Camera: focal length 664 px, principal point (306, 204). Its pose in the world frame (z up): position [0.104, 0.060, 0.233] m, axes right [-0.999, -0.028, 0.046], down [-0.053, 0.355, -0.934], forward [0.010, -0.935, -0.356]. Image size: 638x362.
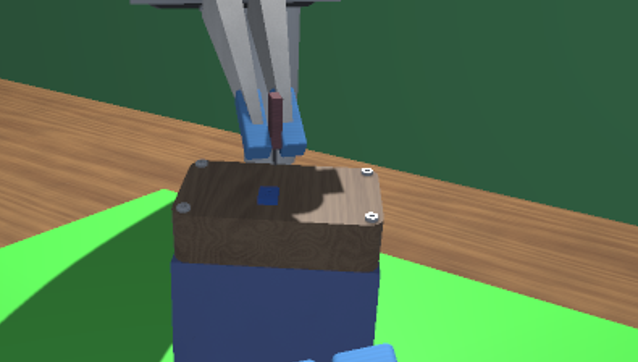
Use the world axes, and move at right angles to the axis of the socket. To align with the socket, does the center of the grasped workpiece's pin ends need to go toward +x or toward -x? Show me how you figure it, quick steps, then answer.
Move to the right ≈ -2.3 mm, along [-1.00, -0.07, 0.01]
Move further from the camera ≈ 1.2 mm, along [0.07, -0.99, 0.13]
x: -2.3 × -1.0 + 1.2 × 0.07 = 2.4 mm
Answer: +x
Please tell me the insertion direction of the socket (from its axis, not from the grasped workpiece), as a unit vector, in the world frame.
[0.00, -0.13, -0.99]
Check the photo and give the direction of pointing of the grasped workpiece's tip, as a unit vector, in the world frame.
[0.00, -0.13, -0.99]
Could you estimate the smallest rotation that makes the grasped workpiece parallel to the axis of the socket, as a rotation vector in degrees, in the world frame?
[0, 0, 0]
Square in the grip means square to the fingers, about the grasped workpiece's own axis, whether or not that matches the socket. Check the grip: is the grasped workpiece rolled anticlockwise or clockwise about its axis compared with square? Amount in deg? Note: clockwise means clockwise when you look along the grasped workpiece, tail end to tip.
Unclear from this view: probably between 27 degrees clockwise and 45 degrees anticlockwise. I'd look again from closer, or from another side.
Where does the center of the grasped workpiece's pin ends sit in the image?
(274, 163)
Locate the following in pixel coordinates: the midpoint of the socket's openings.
(268, 192)
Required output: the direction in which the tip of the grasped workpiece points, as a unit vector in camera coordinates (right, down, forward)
[-0.04, 0.88, 0.48]
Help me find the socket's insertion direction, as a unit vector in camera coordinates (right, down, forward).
[-0.04, 0.88, 0.48]
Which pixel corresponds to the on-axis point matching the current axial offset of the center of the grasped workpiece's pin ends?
(269, 161)
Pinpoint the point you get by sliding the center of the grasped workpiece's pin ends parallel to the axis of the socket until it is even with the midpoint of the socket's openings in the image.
(273, 194)
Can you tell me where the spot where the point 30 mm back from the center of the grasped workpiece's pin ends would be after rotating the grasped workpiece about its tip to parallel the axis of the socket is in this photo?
(275, 97)
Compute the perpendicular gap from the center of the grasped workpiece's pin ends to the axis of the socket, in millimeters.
2.6 mm
